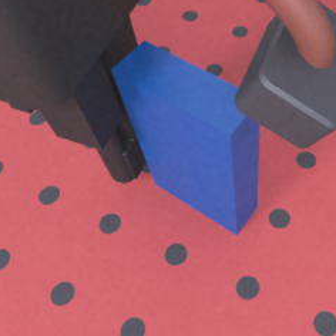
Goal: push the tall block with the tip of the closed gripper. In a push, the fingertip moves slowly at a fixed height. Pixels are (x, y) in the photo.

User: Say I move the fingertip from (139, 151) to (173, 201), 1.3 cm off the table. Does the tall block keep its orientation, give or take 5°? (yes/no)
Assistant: no
